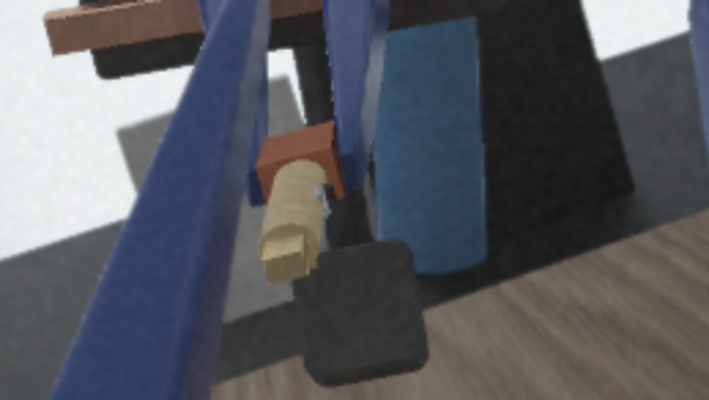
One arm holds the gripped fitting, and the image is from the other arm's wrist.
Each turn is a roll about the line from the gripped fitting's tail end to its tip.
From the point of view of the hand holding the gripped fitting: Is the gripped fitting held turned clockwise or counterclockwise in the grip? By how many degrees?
clockwise, 4.8°
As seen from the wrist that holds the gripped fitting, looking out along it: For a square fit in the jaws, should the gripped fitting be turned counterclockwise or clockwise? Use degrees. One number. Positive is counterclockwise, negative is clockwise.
+4.8
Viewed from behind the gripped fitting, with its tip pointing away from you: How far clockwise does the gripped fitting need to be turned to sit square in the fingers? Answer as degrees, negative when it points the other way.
-4.8
